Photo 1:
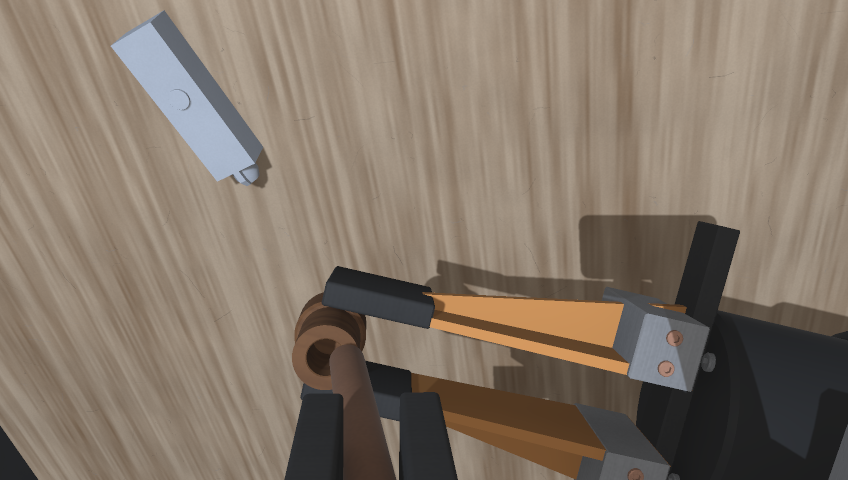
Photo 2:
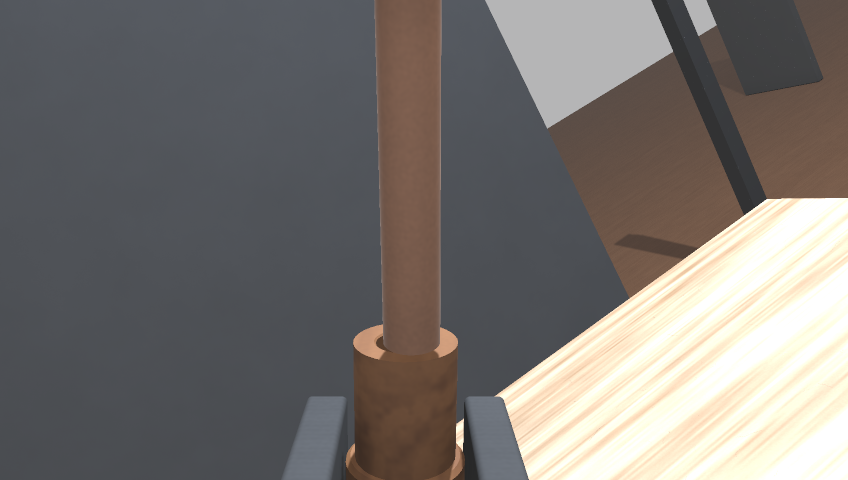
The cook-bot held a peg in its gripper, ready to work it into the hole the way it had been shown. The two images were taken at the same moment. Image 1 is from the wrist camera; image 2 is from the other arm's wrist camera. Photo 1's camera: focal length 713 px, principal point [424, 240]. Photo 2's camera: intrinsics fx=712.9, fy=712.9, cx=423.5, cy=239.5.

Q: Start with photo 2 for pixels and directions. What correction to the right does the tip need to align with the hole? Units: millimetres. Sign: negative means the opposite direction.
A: -0.9
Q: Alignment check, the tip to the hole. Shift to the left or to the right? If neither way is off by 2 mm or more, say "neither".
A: neither
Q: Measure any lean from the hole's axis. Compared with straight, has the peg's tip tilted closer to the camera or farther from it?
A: Farther from the camera.
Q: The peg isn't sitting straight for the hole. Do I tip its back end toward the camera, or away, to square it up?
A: Away
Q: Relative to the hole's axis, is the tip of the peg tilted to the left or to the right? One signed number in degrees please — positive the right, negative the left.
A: 1
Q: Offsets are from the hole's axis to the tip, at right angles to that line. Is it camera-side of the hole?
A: Yes.
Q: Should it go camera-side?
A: No.
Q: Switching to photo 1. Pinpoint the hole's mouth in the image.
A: [325, 357]
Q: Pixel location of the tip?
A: [347, 361]
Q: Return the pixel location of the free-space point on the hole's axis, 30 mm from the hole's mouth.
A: [316, 402]
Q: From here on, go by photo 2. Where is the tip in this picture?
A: [411, 341]
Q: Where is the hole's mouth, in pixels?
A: [405, 340]
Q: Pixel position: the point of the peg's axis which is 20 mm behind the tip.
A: [410, 210]
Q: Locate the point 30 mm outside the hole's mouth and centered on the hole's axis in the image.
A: [406, 144]
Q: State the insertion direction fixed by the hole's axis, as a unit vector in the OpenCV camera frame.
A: [-0.01, 0.97, 0.24]
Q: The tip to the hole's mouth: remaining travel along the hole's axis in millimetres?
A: 2.0 mm
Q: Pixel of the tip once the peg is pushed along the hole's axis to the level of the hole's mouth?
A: [411, 354]
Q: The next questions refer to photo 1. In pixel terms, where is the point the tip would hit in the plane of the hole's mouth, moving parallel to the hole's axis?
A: [347, 358]
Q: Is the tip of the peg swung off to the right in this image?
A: No.
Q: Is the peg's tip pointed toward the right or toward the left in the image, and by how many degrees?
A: Toward the left, 6°
